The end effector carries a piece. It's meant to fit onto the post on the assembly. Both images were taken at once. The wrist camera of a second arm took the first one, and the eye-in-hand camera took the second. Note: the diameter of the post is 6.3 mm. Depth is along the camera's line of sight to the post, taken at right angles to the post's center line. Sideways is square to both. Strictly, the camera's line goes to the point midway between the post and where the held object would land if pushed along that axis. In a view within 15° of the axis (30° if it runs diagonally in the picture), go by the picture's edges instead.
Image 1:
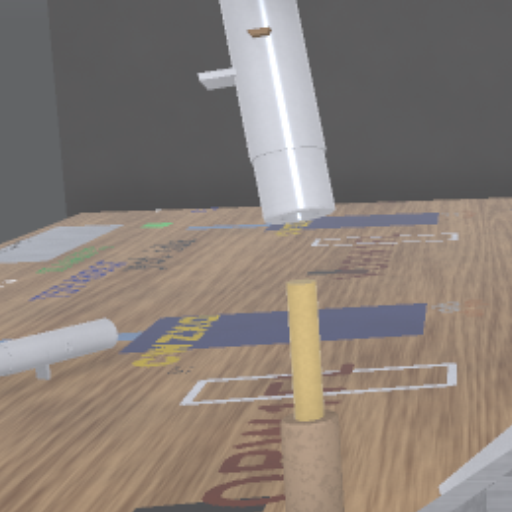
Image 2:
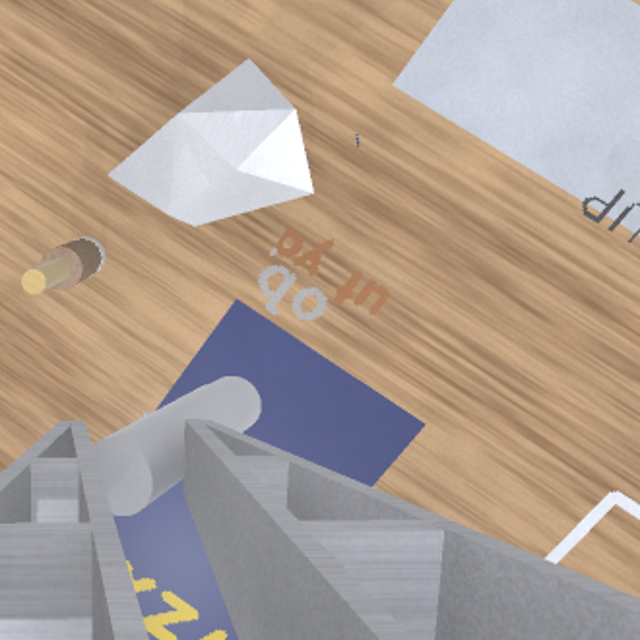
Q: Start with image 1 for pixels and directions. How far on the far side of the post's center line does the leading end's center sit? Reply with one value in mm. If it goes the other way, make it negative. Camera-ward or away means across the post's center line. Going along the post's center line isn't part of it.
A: -54.3

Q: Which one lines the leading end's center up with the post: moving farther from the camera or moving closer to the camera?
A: Farther

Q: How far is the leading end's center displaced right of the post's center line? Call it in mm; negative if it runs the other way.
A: 0.6

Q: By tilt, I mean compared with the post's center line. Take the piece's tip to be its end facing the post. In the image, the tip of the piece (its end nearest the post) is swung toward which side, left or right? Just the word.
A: right

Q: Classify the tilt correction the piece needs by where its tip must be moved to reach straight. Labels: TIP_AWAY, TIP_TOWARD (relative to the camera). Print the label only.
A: TIP_AWAY

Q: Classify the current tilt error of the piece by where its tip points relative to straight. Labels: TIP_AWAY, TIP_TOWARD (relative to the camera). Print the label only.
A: TIP_TOWARD
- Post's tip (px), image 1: (301, 281)
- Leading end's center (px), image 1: (300, 216)
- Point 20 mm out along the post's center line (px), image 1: (295, 192)
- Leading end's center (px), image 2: (234, 402)
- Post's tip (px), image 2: (33, 281)
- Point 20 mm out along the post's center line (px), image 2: (12, 292)
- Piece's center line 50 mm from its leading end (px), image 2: (130, 468)
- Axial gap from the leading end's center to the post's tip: 21.5 mm
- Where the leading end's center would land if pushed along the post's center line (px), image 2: (235, 379)
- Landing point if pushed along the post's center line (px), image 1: (307, 336)

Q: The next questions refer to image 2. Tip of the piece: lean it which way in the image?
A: Left
